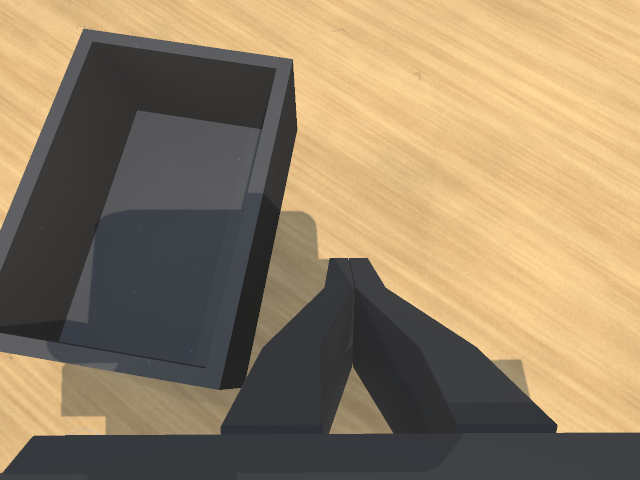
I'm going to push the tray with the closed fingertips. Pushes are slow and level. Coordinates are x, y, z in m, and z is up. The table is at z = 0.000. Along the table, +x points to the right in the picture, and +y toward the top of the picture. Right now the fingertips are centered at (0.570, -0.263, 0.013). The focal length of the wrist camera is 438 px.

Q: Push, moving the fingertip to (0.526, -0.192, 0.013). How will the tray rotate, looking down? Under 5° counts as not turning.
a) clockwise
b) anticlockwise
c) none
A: b

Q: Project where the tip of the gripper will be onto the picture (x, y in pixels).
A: (215, 88)

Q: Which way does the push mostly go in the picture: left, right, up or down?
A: up
